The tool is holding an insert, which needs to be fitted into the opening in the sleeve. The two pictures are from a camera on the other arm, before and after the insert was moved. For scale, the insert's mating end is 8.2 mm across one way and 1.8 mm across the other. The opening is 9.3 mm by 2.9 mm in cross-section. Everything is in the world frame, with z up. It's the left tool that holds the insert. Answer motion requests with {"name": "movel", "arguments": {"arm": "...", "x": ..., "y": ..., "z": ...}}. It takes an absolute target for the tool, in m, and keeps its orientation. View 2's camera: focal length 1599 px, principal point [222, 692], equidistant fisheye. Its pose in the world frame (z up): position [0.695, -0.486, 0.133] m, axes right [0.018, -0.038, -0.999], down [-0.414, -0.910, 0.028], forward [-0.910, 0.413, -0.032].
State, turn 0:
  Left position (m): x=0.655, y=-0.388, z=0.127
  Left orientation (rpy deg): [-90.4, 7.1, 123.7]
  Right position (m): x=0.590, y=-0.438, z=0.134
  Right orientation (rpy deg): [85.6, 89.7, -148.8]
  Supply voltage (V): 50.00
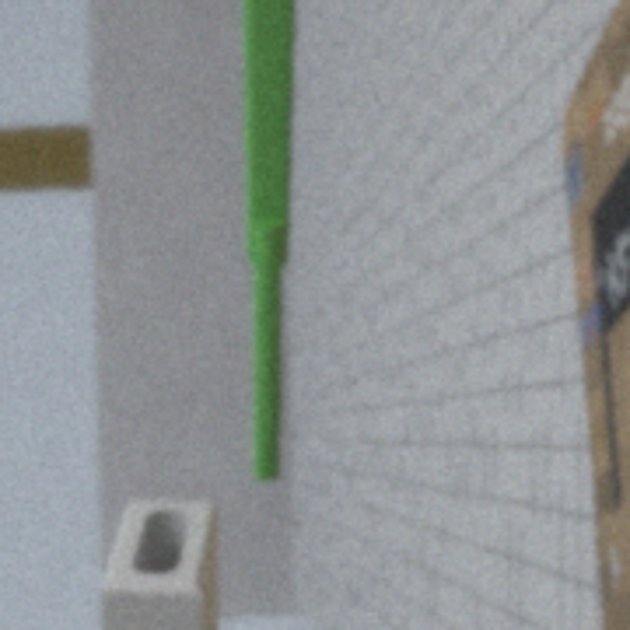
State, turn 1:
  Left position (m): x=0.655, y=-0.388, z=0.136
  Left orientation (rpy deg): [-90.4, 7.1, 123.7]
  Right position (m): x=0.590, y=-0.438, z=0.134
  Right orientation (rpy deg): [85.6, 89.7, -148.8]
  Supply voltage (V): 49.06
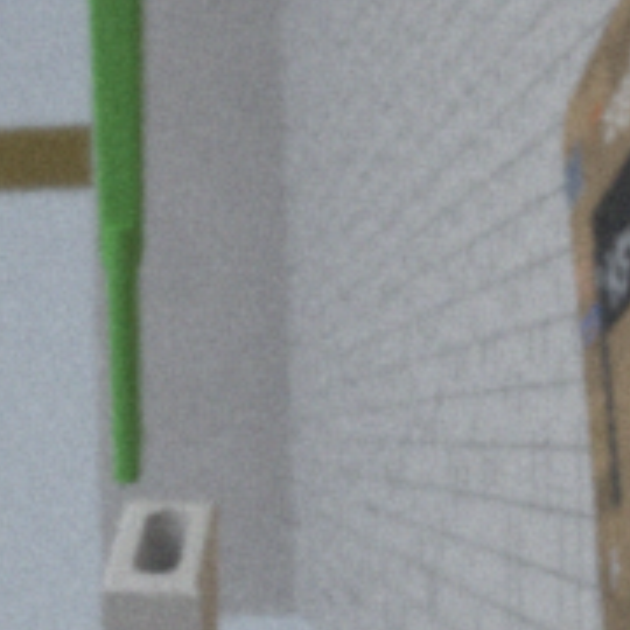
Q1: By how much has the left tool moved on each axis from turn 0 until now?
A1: x=0.000, y=0.000, z=0.009
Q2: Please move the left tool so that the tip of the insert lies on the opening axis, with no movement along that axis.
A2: {"name": "movel", "arguments": {"arm": "left", "x": 0.662, "y": -0.398, "z": 0.134}}
